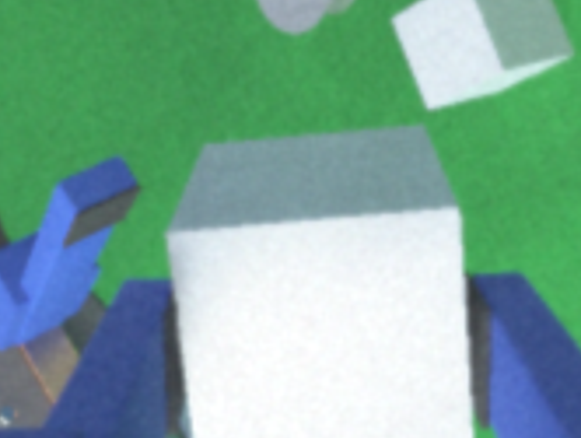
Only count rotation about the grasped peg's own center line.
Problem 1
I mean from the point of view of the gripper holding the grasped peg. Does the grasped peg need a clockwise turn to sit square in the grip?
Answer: yes
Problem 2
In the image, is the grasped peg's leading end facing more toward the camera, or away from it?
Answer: away
